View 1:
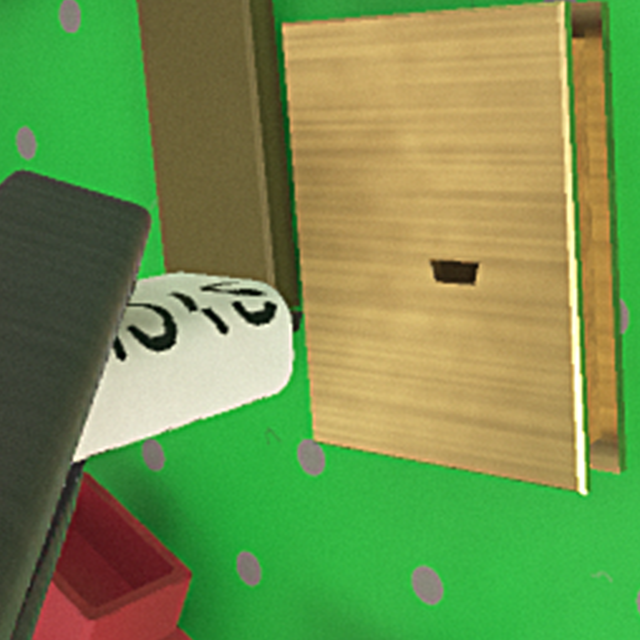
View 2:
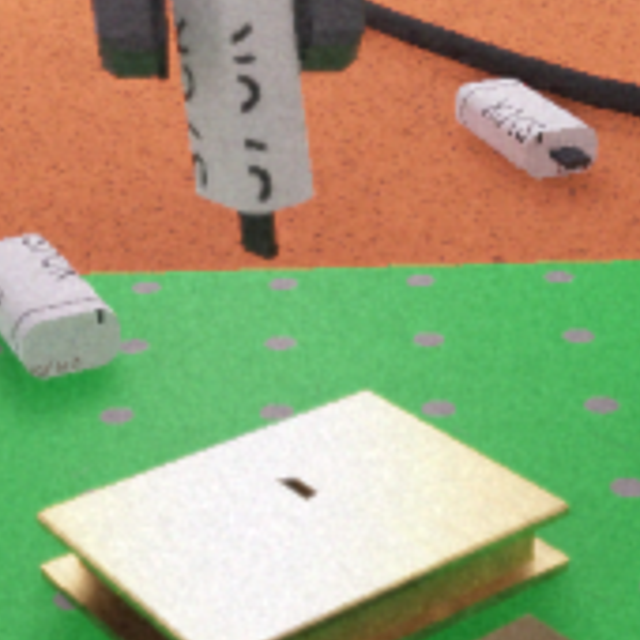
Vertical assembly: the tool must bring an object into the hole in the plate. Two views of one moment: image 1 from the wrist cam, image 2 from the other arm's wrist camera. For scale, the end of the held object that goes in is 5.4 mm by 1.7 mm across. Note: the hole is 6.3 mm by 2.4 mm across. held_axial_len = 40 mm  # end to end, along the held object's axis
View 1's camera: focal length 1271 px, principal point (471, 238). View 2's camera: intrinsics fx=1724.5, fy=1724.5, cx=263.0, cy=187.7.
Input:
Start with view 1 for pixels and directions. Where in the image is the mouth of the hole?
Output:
(453, 272)
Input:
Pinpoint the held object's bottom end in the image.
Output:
(279, 317)
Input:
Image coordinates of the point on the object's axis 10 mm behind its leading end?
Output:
(192, 340)
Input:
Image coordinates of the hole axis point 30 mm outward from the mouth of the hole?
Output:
(234, 336)
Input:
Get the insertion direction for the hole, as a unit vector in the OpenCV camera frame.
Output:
[0.59, -0.15, 0.79]
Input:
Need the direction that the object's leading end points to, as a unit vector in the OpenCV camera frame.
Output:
[0.52, -0.12, 0.84]
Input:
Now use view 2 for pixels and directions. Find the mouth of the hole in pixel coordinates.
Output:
(299, 487)
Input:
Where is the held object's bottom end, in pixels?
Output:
(262, 253)
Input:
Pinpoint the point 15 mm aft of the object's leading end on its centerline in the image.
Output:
(245, 122)
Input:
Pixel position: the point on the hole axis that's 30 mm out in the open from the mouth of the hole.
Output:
(290, 242)
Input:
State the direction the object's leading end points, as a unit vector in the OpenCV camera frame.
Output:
[0.12, 0.95, 0.30]
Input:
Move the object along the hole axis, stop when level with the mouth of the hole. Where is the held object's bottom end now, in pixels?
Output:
(271, 479)
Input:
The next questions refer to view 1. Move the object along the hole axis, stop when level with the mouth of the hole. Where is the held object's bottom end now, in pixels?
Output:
(480, 260)
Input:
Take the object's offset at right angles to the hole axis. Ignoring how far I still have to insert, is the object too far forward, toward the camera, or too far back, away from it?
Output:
It's too far forward.
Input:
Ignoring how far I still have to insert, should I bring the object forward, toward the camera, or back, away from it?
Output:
I should bring it back.
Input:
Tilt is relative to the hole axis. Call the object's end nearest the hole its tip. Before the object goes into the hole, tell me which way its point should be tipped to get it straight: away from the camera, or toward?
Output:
Toward
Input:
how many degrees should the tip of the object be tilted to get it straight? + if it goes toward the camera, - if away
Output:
+5°
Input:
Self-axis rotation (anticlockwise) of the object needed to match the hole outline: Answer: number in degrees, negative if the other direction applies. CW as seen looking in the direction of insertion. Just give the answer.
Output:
2
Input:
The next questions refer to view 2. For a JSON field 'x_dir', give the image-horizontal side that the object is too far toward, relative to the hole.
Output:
left
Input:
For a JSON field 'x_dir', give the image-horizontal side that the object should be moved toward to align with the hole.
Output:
right
